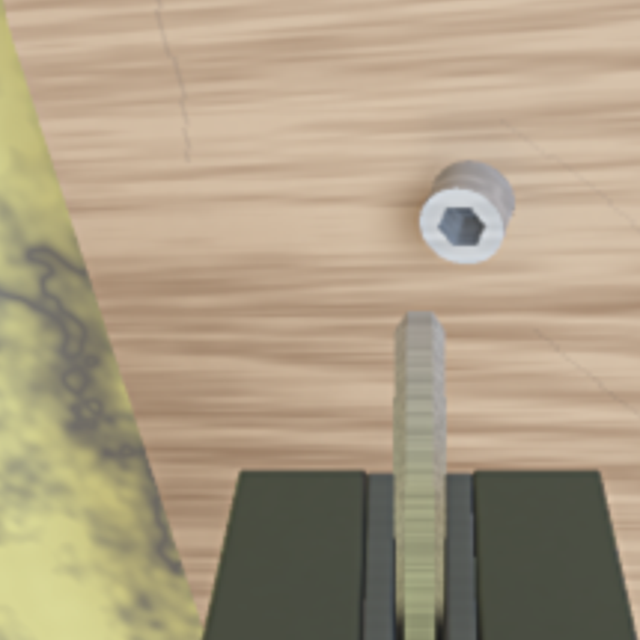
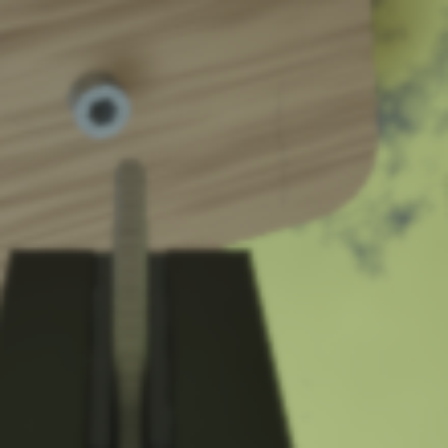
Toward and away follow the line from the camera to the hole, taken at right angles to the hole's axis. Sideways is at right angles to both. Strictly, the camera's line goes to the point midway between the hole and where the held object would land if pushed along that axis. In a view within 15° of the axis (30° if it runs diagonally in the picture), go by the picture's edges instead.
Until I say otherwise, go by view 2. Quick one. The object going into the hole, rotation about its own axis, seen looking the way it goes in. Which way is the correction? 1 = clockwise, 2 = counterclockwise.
2
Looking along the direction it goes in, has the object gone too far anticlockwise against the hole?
No
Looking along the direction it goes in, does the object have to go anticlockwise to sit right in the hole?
Yes
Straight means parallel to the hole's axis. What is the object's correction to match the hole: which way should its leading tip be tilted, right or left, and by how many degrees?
Left, 13 degrees
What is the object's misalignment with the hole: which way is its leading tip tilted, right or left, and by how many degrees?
Right, 13 degrees
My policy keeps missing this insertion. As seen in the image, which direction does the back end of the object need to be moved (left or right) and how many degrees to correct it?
Right, 13 degrees
